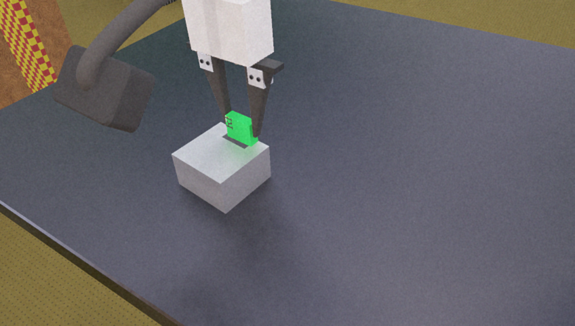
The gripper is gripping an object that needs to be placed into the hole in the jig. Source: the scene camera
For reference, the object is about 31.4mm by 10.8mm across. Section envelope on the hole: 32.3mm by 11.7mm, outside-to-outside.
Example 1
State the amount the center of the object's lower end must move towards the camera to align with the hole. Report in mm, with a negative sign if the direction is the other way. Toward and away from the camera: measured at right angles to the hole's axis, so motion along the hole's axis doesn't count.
+0.8
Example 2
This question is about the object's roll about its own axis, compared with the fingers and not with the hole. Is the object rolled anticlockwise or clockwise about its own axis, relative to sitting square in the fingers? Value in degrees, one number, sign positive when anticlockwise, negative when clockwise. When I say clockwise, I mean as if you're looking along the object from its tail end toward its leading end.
0
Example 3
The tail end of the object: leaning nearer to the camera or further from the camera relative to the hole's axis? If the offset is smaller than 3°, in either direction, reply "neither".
neither
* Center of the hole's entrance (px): (236, 140)
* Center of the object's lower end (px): (242, 138)
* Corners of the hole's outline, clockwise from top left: (221, 136), (229, 131), (252, 143), (244, 148)
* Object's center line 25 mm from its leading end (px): (240, 118)
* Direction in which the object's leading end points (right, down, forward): [0.02, 0.76, 0.65]
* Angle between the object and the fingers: 2°
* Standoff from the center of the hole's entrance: 0.2 mm
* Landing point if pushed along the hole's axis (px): (242, 138)
